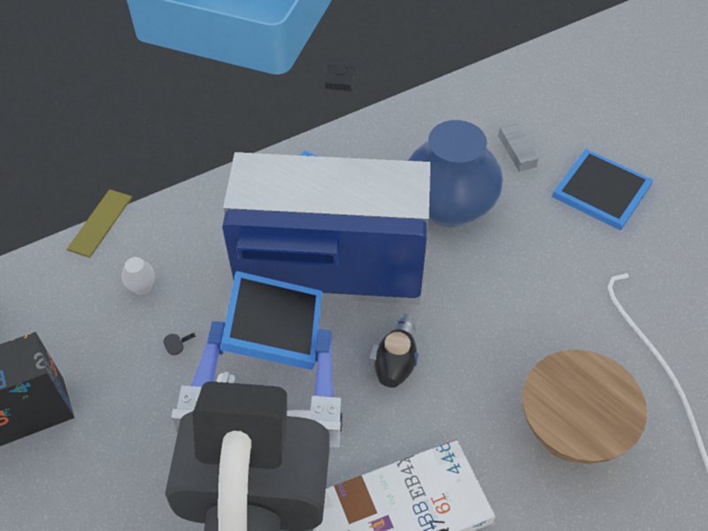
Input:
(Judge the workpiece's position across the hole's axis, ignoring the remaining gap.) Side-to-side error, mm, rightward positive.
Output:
-3.2 mm
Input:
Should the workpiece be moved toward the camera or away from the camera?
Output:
toward the camera
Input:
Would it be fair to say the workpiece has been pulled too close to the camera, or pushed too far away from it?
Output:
pushed
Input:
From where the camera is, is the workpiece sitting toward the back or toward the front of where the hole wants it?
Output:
back
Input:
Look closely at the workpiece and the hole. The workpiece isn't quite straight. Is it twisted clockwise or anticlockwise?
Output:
clockwise
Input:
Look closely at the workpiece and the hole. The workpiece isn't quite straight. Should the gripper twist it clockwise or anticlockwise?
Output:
anticlockwise
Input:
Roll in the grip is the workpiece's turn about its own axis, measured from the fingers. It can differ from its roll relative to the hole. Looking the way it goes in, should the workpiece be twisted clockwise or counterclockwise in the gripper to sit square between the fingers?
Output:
It should be twisted counterclockwise in the gripper.
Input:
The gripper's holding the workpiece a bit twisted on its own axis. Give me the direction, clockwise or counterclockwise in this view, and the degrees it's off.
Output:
Clockwise, 14°
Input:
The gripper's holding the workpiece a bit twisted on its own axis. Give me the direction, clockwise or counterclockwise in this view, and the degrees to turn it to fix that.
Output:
Counterclockwise, 14°
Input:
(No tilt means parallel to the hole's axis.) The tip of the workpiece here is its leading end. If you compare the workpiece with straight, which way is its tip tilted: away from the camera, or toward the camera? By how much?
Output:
Away from the camera, 10 degrees
